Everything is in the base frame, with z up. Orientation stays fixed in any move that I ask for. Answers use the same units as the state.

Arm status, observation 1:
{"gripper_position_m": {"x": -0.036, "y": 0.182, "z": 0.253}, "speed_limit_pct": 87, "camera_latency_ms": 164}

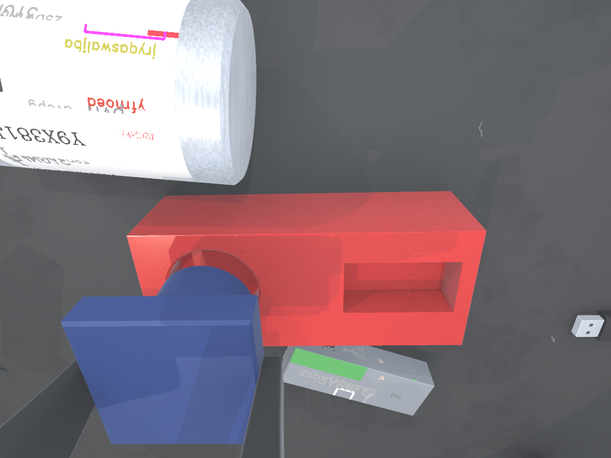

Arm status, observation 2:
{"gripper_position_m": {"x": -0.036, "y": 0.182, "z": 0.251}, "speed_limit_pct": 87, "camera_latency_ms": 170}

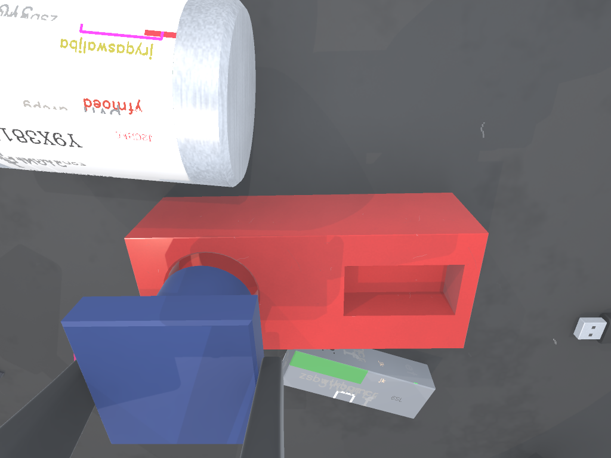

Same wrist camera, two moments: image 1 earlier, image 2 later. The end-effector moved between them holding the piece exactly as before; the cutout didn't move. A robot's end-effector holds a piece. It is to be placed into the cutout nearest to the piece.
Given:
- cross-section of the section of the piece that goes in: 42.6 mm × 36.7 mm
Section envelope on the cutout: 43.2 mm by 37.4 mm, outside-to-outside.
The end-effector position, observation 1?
{"x": -0.036, "y": 0.182, "z": 0.253}

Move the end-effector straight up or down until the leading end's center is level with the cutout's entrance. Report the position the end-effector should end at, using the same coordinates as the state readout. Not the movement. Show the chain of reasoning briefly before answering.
Now at {"x": -0.036, "y": 0.182, "z": 0.251}
Move by {"x": 0.000, "y": 0.000, "z": -0.007}
x: -0.036 + 0.000 = -0.036
y: 0.182 + 0.000 = 0.182
z: 0.251 - 0.007 = 0.244
Answer: {"x": -0.036, "y": 0.182, "z": 0.244}
